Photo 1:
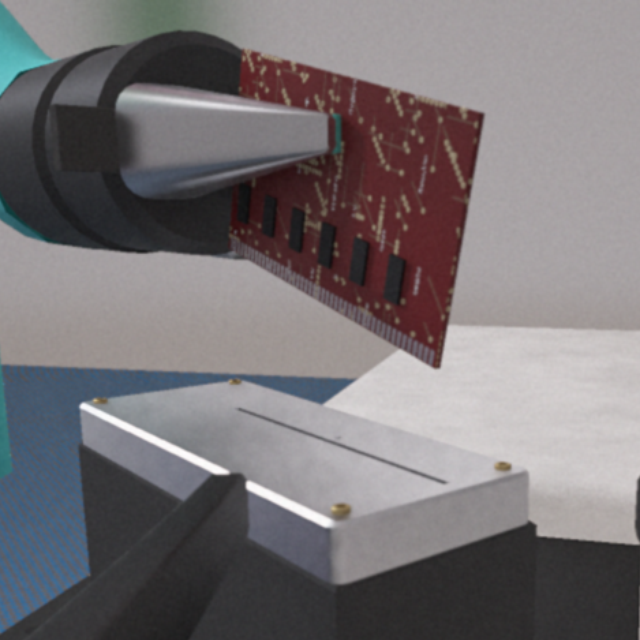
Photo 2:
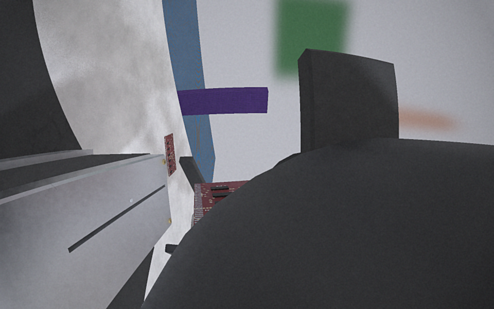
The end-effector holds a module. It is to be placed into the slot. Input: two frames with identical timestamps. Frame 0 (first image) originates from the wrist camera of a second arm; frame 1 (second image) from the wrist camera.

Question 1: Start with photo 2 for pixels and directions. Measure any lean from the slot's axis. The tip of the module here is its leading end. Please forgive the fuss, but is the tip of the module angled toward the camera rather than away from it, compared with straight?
Yes
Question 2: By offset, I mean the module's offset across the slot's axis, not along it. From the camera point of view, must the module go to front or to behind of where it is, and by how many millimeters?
To behind, 5.1 mm
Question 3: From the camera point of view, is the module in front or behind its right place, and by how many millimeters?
In front, 5.1 mm
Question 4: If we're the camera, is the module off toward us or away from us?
toward us
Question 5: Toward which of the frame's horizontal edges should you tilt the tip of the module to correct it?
Toward the top edge
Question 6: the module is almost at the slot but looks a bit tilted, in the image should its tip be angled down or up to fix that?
its tip should be angled up.
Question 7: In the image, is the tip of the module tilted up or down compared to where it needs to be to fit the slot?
down
